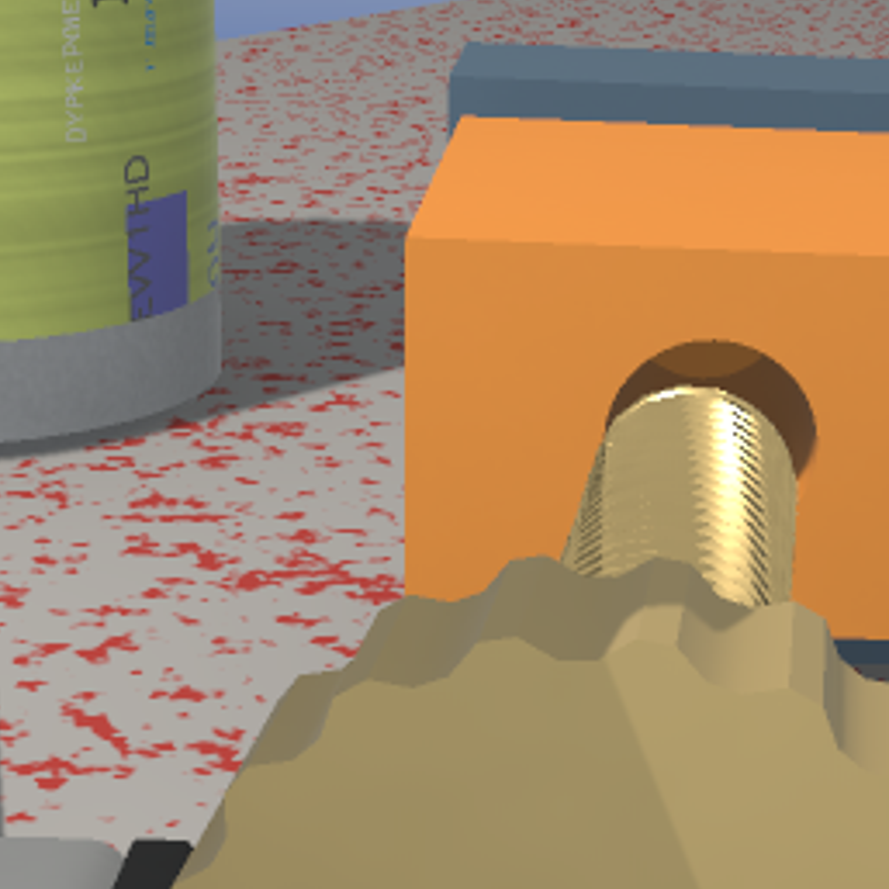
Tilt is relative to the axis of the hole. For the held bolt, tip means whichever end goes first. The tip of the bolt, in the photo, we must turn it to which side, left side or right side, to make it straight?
left
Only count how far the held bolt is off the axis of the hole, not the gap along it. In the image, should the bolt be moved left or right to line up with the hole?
Right
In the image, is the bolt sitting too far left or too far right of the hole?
Left
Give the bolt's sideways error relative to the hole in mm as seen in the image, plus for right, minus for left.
-1 mm
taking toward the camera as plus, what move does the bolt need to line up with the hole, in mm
-2 mm
